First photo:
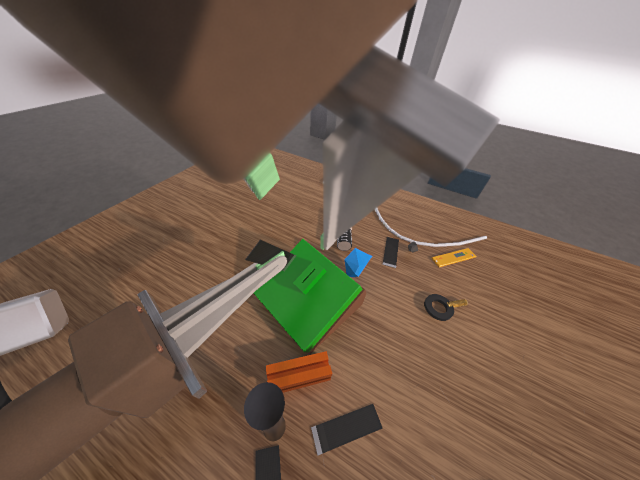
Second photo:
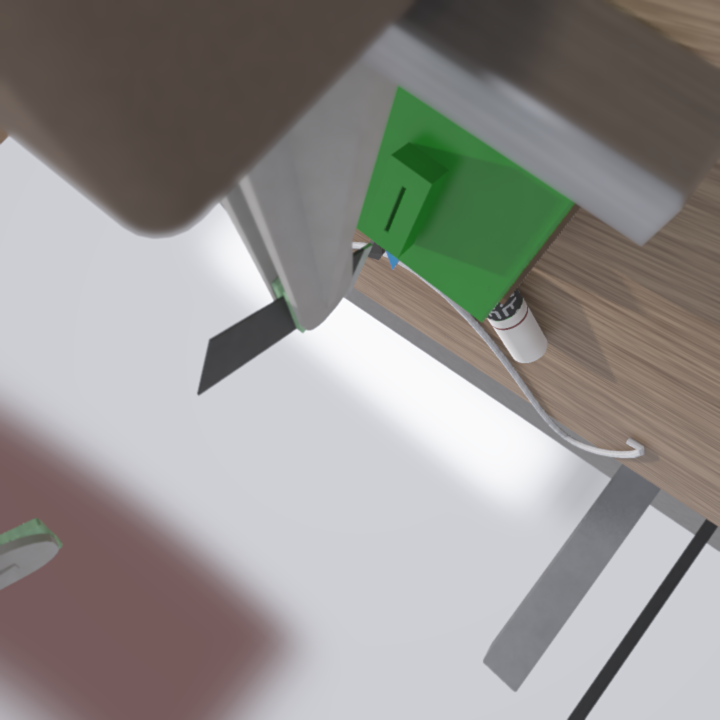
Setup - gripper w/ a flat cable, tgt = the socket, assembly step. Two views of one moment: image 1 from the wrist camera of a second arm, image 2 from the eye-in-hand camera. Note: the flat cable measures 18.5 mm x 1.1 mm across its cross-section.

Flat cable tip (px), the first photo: (290, 263)
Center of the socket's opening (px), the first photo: (308, 275)
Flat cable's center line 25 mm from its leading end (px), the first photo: (276, 258)
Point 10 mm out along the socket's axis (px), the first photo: (305, 272)
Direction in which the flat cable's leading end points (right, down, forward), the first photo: [0.36, 0.26, 0.89]
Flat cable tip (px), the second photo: (359, 269)
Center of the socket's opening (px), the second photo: (394, 210)
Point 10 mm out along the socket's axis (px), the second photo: (376, 225)
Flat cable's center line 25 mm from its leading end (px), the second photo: (304, 304)
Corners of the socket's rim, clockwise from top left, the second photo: (401, 186), (405, 189), (387, 232), (384, 230)
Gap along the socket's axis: 31 mm
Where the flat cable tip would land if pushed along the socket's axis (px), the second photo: (418, 218)
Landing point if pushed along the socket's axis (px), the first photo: (301, 273)
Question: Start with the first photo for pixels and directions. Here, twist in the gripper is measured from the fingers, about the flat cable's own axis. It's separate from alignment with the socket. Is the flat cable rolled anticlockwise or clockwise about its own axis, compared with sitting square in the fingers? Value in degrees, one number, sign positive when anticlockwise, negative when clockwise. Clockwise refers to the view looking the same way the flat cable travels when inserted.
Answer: 0
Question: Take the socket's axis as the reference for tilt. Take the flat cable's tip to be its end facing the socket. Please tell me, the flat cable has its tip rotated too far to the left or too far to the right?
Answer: Too far to the right.
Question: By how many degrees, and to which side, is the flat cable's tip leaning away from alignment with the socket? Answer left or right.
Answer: 6 degrees, right
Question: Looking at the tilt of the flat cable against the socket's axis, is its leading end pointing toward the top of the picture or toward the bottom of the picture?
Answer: Up
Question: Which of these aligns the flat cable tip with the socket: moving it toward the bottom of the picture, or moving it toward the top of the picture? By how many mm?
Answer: 3 mm down
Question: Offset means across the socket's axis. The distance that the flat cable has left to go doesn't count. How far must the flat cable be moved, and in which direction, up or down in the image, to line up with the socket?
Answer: 3 mm down
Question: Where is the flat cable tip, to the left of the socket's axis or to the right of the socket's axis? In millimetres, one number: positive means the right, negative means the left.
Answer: -8
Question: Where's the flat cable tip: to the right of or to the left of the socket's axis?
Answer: Left
